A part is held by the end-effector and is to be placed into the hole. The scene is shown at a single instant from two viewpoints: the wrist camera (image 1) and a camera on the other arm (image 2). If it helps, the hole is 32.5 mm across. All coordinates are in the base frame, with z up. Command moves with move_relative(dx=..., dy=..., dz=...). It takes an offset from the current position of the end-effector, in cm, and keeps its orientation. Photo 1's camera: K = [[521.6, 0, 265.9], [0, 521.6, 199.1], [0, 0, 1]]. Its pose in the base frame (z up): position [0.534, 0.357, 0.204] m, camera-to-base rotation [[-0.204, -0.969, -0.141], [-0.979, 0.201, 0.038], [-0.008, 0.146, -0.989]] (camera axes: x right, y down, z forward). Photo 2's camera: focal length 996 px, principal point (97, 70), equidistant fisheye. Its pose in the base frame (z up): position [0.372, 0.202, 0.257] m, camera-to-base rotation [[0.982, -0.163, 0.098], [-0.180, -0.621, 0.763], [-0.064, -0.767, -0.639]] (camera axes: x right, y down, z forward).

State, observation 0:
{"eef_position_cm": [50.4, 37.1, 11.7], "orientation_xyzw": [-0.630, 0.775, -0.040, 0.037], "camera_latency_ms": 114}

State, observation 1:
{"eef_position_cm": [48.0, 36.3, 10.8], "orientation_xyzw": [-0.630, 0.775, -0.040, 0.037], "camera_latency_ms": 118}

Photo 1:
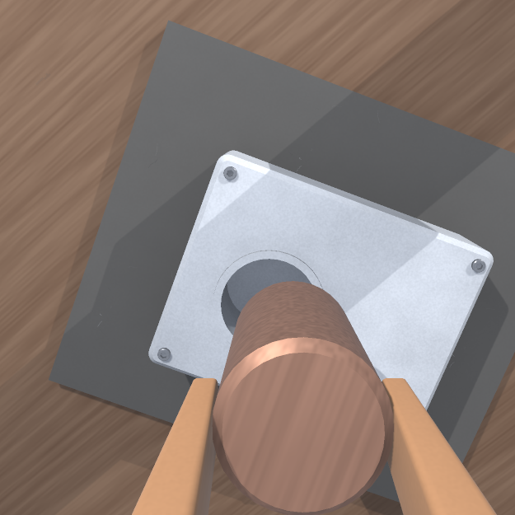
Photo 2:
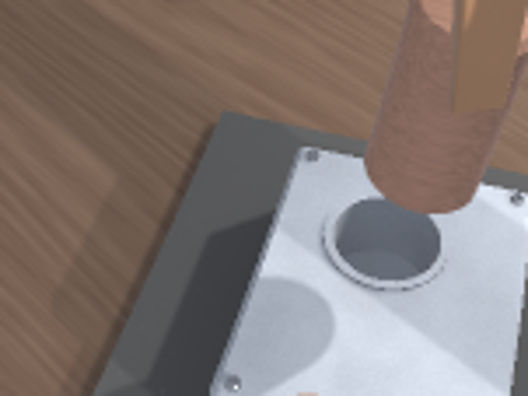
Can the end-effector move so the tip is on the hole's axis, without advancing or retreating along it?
move_relative(dx=-0.1, dy=0.7, dz=0.0)

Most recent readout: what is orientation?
[-0.630, 0.775, -0.040, 0.037]

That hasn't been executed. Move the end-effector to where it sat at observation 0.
move_relative(dx=2.4, dy=0.8, dz=0.9)
